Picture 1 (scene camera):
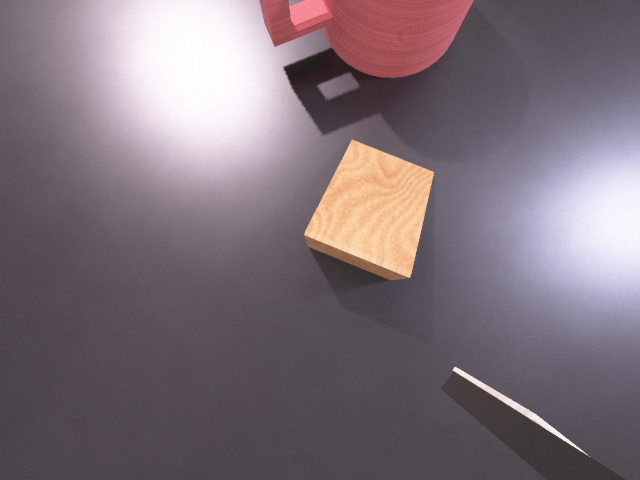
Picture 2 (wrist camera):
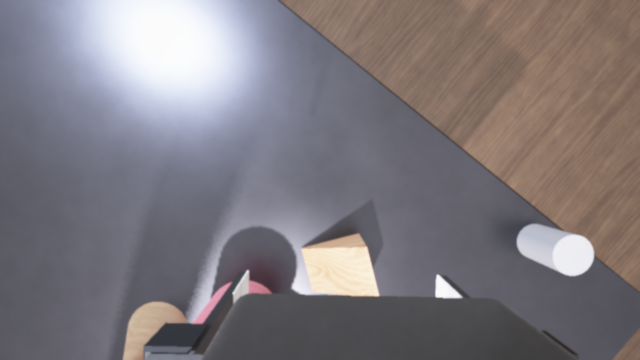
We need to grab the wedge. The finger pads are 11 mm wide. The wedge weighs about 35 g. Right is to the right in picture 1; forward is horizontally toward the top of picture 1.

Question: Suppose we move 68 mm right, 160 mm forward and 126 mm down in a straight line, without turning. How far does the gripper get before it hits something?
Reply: All the way
